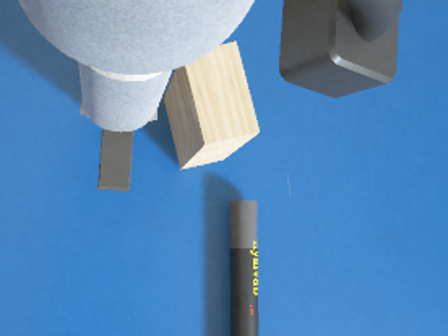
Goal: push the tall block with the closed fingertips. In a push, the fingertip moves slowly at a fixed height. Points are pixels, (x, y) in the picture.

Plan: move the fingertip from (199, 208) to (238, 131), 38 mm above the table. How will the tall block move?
It slides, and turns counterclockwise by about 25° (seen from above).
